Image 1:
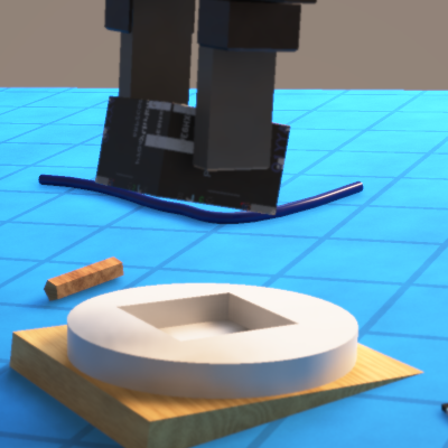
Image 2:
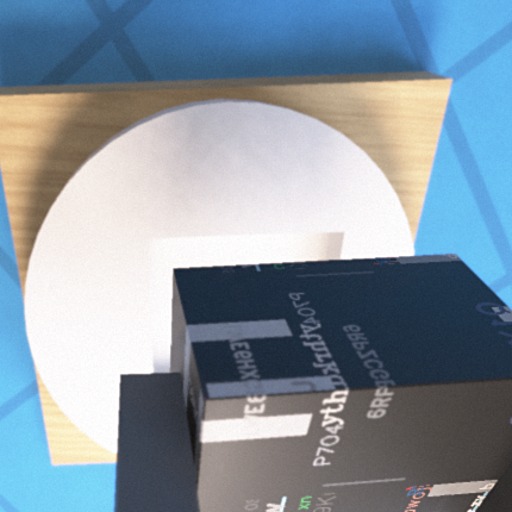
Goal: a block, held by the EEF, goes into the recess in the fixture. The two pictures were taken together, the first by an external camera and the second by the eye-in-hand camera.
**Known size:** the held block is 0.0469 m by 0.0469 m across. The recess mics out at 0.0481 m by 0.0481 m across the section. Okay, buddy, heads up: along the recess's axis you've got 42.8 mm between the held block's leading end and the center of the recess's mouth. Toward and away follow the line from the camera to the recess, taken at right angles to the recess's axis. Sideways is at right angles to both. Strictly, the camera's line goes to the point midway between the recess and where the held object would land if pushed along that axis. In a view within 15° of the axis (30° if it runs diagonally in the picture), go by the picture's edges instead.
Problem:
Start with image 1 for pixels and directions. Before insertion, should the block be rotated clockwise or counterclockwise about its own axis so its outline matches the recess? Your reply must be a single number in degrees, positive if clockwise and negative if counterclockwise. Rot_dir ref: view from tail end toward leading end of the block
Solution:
-1
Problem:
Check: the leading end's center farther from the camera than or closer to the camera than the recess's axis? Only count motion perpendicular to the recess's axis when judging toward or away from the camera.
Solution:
Closer
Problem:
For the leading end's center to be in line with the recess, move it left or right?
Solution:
Right
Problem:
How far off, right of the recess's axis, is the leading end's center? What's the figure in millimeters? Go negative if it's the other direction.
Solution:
-9.0
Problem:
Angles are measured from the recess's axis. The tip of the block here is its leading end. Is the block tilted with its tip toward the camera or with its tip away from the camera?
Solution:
It's tilted 9° with its tip toward the camera.
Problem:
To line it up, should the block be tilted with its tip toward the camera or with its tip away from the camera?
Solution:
Tilt it 9° with its tip away from the camera.
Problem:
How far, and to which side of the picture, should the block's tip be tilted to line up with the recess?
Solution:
8° to the right
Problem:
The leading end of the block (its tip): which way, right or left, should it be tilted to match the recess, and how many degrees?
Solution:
Right, 8°
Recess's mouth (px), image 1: (206, 315)
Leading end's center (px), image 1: (183, 198)
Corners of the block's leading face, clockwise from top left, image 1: (94, 182), (207, 200), (275, 215), (156, 197)
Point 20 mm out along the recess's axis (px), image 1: (207, 260)
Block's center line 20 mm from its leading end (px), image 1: (193, 142)
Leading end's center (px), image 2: (290, 371)
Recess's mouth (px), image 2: (240, 327)
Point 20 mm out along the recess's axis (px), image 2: (254, 361)
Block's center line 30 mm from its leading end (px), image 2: (343, 495)
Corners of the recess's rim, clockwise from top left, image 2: (148, 239), (345, 231), (317, 400), (154, 407)
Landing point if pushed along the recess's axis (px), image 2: (250, 293)
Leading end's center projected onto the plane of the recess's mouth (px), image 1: (181, 316)
